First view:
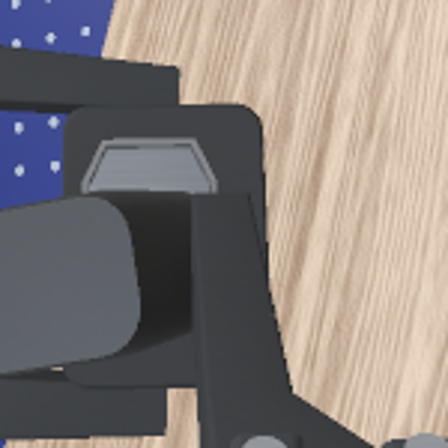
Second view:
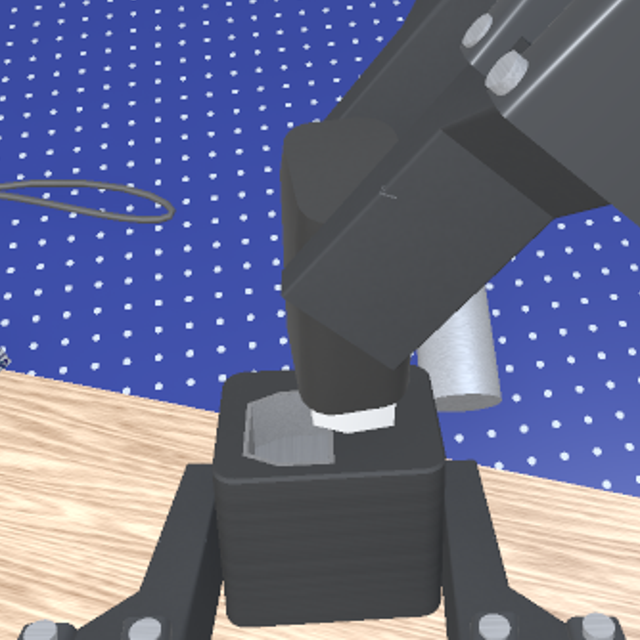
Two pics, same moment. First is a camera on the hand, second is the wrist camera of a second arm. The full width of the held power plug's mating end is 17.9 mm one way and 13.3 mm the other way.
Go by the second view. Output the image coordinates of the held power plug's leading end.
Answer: (345, 390)

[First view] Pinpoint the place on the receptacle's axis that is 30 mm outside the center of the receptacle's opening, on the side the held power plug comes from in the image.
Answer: (150, 185)

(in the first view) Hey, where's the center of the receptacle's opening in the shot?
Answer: (149, 192)

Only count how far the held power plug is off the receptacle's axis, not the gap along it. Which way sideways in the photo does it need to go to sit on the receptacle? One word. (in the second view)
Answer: left

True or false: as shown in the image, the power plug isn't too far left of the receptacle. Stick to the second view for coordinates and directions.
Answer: True

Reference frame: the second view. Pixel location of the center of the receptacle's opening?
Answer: (288, 426)

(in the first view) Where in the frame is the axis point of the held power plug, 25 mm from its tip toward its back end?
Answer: (103, 274)

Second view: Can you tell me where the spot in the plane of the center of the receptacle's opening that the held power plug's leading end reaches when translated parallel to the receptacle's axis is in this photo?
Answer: (345, 421)

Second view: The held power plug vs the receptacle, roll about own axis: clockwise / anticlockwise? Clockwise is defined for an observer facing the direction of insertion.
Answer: anticlockwise

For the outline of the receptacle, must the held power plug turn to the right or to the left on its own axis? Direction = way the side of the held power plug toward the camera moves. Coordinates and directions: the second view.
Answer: left

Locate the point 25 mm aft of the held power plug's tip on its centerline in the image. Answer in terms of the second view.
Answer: (346, 291)

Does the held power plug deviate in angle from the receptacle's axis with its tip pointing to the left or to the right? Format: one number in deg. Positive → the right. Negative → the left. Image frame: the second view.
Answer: -1

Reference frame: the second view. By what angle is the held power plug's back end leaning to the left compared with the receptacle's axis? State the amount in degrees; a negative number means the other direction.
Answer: -1

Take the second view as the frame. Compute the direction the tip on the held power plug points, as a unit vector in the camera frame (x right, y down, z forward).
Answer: [-0.03, 0.77, 0.64]

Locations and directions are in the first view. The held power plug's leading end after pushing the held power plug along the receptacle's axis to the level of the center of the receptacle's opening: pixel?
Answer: (154, 264)

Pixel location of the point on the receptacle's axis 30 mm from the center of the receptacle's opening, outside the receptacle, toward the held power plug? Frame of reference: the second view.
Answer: (280, 280)

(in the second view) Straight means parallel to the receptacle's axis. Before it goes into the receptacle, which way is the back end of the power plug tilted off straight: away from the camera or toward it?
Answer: The back end is tilted 15° toward the camera.

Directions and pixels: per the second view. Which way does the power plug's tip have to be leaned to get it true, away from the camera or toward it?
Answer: Toward

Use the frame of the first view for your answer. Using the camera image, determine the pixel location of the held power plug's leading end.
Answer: (154, 265)

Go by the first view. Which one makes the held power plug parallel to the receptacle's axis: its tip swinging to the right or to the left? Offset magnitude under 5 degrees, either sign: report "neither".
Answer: left

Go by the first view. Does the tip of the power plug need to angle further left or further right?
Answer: Further left
